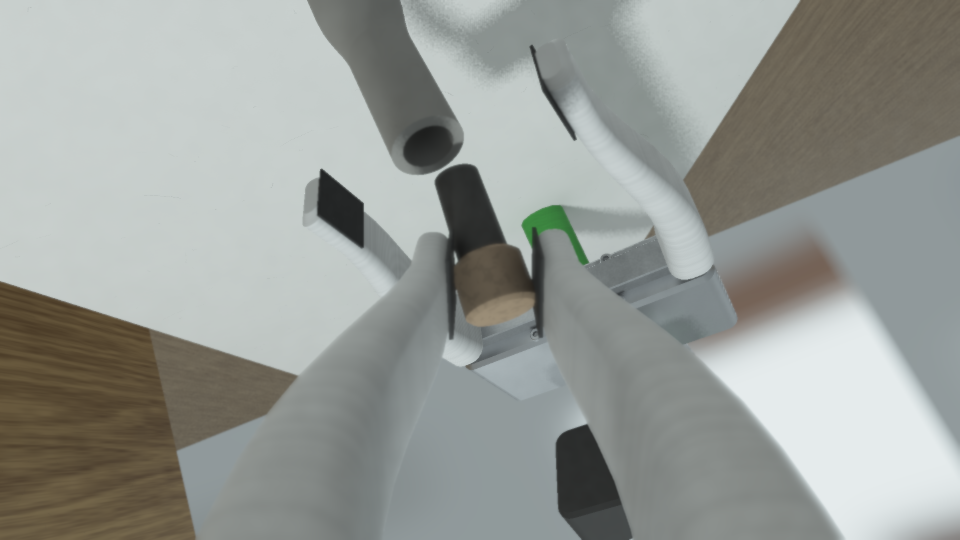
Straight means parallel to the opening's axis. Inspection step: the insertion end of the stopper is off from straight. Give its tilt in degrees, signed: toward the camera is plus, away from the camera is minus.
8°
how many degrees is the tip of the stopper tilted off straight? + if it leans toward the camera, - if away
+8°
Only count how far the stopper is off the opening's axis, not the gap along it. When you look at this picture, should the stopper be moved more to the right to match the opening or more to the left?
left
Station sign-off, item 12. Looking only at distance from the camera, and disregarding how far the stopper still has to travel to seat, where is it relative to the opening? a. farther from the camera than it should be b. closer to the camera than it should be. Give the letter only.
a
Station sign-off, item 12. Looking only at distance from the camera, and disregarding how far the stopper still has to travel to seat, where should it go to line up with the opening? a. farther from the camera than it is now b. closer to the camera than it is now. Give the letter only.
b
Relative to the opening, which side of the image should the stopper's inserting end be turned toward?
Left
